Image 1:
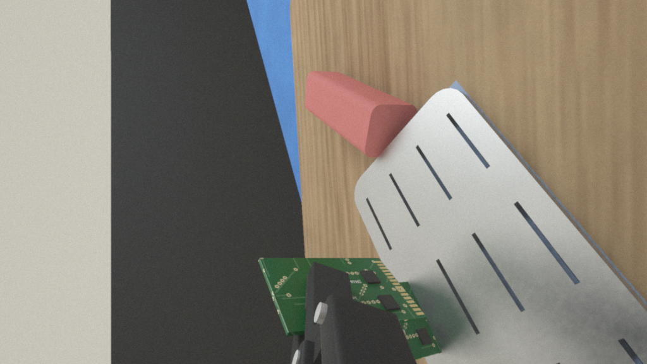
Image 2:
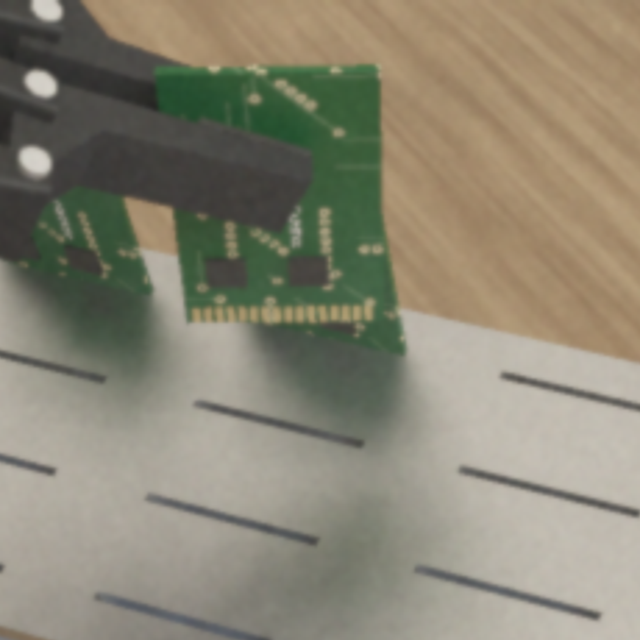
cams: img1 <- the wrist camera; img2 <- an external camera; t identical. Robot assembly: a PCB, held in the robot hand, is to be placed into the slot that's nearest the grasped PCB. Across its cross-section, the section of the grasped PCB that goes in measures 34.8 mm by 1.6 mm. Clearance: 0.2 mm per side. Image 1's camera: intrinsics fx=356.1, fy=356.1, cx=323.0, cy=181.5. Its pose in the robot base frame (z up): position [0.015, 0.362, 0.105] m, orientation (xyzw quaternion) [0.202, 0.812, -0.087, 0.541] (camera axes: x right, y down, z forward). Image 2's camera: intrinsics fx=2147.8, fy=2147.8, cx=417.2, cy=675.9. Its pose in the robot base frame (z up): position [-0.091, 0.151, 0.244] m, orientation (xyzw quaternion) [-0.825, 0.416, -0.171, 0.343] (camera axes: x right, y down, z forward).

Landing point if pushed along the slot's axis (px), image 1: x=447, y=281
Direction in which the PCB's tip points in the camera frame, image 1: [0.87, 0.10, 0.48]
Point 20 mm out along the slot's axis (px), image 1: x=428, y=298
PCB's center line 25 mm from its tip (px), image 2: x=278, y=215
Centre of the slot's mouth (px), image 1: x=456, y=294
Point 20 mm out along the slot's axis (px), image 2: x=259, y=357

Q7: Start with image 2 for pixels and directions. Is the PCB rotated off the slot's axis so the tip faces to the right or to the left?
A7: Left

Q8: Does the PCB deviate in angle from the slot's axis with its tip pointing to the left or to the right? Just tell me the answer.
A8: Left
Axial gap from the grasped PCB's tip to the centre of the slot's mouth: 31.9 mm
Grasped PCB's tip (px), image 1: x=400, y=286
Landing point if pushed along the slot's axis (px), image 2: x=312, y=427
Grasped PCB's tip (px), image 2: x=285, y=319

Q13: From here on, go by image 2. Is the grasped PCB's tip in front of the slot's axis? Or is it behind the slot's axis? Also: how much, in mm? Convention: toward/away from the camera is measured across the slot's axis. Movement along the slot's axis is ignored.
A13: 2.9 mm in front

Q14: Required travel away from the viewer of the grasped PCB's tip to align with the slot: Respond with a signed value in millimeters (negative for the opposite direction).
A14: 2.9
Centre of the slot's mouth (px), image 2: x=277, y=423

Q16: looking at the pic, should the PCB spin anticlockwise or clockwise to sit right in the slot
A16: clockwise

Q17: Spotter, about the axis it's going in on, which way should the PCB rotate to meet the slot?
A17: Clockwise
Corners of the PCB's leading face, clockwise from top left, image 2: x=186, y=317, x=384, y=314, x=384, y=321, x=186, y=324
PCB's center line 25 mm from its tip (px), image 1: x=349, y=288
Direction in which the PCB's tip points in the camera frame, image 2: [0.00, 0.55, 0.83]
